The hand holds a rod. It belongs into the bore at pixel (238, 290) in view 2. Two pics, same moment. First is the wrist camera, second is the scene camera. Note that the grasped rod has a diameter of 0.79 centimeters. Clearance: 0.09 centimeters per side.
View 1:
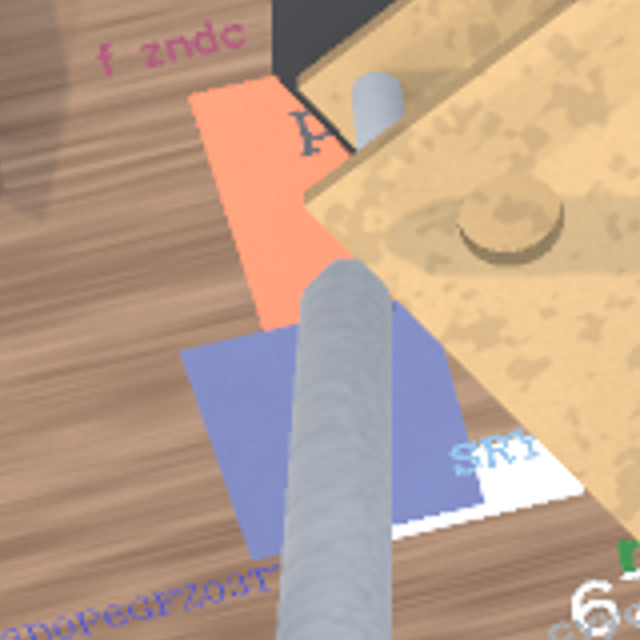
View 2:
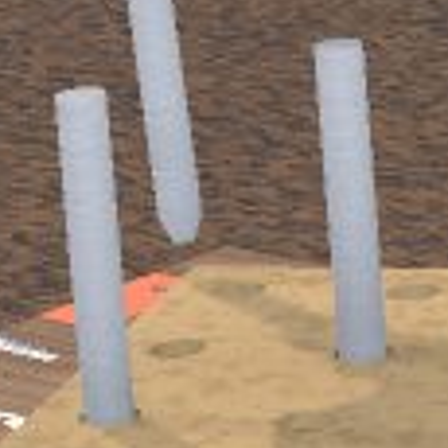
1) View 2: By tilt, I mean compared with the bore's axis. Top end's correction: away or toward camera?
toward
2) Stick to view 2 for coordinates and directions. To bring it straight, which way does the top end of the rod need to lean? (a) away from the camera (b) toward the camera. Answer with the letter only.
b
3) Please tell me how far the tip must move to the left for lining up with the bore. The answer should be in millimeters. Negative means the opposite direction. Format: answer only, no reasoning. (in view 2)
-9
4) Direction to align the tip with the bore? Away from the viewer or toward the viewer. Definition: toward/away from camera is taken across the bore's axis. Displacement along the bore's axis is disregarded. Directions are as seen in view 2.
toward
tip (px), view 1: (347, 277)
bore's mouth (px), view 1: (511, 220)
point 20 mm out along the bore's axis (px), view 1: (537, 337)
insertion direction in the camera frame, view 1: [-0.17, -0.48, 0.86]
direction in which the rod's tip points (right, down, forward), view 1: [-0.11, -0.50, 0.86]
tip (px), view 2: (183, 239)
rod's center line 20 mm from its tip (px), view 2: (168, 132)
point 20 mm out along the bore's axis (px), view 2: (228, 180)
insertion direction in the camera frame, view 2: [0.08, 0.99, 0.10]
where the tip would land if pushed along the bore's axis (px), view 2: (186, 275)
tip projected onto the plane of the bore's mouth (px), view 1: (344, 240)
